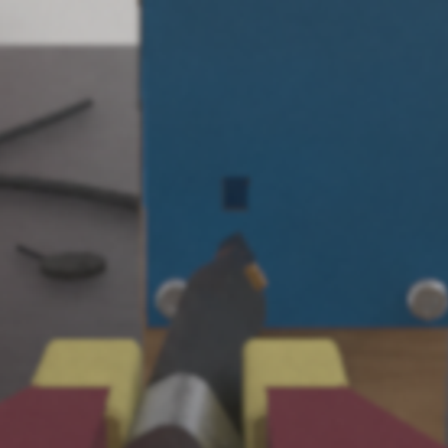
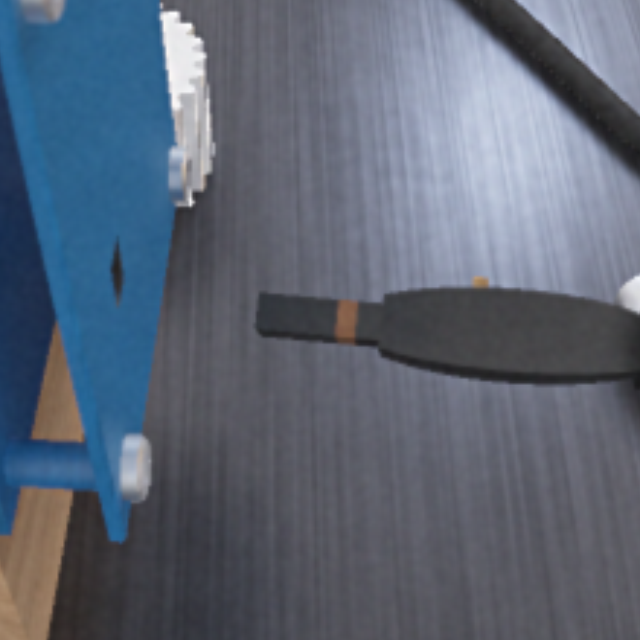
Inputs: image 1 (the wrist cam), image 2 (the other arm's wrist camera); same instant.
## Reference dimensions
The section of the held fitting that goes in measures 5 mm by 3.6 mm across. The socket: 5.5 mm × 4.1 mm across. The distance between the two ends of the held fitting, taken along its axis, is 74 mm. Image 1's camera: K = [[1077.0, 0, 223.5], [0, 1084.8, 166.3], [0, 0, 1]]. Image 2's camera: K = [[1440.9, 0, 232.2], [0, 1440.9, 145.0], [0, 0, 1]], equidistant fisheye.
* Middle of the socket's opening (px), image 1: [235, 193]
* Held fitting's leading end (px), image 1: [238, 249]
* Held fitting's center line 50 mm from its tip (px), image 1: [205, 376]
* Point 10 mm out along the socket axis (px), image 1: [236, 207]
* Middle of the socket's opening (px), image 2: [117, 273]
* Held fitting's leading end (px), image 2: [259, 314]
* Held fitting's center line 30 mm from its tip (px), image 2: [565, 341]
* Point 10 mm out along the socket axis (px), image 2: [220, 275]
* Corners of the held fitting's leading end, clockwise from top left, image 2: [258, 292], [264, 301], [260, 336], [254, 328]
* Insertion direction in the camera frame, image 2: [-0.99, -0.01, 0.10]
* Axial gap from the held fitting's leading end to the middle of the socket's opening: 13.4 mm
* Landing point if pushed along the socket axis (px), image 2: [125, 311]
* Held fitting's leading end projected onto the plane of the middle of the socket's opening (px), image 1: [237, 227]
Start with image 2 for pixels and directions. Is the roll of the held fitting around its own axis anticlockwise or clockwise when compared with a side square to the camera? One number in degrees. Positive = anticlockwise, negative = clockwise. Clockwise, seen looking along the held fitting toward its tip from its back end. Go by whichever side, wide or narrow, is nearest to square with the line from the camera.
-9
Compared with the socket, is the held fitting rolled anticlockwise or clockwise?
Anticlockwise
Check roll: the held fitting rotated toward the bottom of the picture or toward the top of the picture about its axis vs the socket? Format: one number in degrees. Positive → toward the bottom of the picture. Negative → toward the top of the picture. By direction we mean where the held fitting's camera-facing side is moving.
31
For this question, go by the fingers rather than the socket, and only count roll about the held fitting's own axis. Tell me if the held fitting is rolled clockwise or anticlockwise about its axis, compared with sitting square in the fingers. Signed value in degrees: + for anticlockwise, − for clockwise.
31
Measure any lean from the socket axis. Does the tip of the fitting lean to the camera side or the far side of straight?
It leans to the far side, by 3°.
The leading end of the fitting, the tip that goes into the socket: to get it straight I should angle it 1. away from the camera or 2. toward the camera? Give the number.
2
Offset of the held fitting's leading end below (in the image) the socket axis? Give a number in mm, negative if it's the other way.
3.7
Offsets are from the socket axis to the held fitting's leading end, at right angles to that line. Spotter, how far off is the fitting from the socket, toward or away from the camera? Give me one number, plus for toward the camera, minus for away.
-4.6 mm
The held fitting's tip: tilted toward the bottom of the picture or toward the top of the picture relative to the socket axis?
Up
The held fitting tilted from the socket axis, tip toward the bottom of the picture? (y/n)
No
